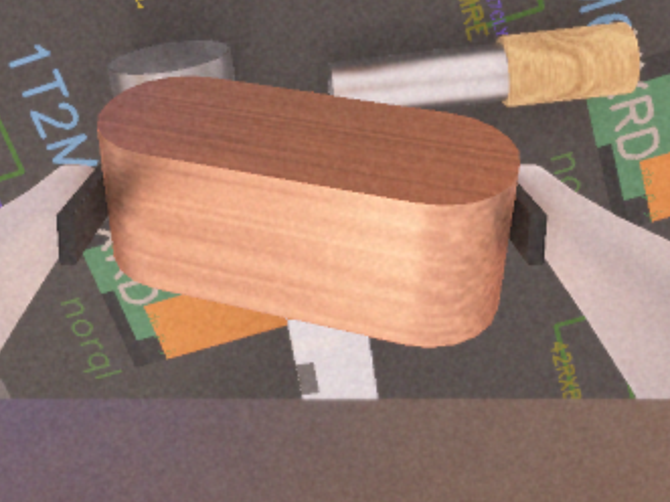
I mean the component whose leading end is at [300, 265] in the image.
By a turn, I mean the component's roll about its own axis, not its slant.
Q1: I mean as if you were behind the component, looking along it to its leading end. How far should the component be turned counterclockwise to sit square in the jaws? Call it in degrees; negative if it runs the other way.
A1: 18
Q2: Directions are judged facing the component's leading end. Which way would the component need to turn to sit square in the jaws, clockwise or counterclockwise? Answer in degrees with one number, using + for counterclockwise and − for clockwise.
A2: -18
